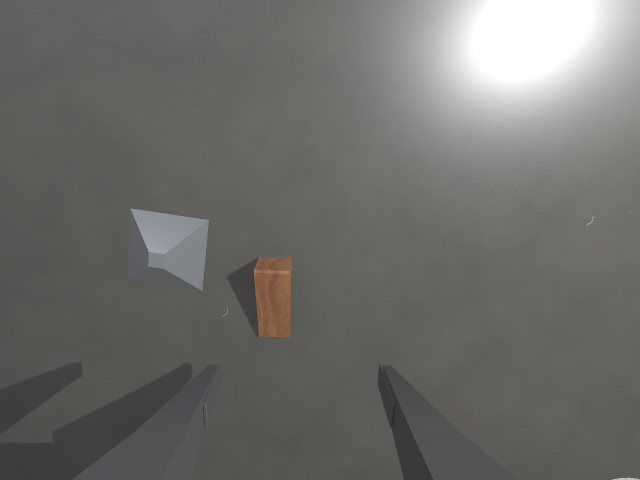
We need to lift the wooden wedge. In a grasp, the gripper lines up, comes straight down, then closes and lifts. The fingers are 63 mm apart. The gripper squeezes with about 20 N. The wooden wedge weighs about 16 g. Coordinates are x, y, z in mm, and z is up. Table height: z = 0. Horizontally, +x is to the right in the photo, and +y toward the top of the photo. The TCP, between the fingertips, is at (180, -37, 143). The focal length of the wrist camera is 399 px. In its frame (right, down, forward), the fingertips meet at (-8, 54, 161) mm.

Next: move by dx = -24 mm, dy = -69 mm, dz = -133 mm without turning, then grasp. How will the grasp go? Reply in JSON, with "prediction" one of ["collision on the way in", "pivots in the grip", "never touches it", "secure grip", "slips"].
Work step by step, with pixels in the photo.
Open fingertips: (231, 353) and (313, 354)
Their height above the table: 11 mm
Way in: clear.
Between the pads: nothing. They close 23 mm to the side of it.
Answer: {"prediction": "never touches it"}

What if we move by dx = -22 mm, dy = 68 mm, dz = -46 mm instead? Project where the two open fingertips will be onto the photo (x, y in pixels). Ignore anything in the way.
(184, 189) and (319, 192)

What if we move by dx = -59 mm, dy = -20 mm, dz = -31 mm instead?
(114, 376) and (245, 376)
